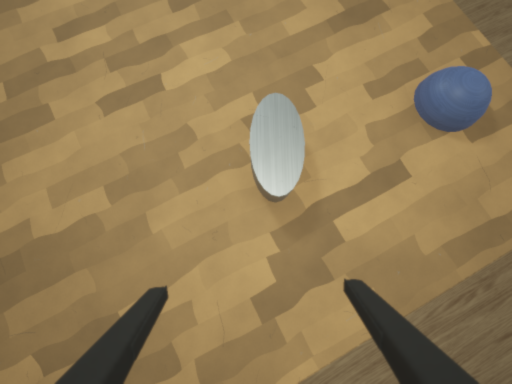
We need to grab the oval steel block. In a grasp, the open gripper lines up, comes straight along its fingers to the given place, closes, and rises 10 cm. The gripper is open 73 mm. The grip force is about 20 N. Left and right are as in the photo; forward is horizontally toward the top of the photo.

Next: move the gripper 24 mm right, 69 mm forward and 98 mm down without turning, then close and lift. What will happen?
It slips out of the fingers as they lift.
